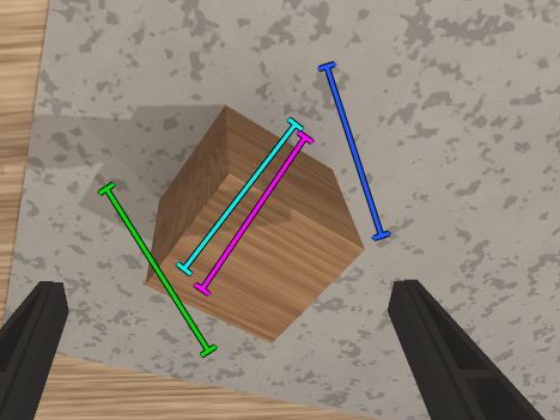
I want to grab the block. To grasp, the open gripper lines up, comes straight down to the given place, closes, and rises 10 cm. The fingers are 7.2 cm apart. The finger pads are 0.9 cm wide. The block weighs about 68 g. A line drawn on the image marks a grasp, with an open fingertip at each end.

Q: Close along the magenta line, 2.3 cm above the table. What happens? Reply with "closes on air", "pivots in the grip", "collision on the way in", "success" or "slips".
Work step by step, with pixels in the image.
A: Open fingertips: (202, 289) and (305, 137)
Way in: clear.
The fingers overlap it by 2.6 cm from their tips.
Width at the pads: 4.8 cm
Once gripped, the pads press on it about 5° from head-on.
Weight: about 68 g
Center of mass: (248, 221), 0.1 cm horizontally from the middle of where it's gripped
The pads can hold that.
Answer: success
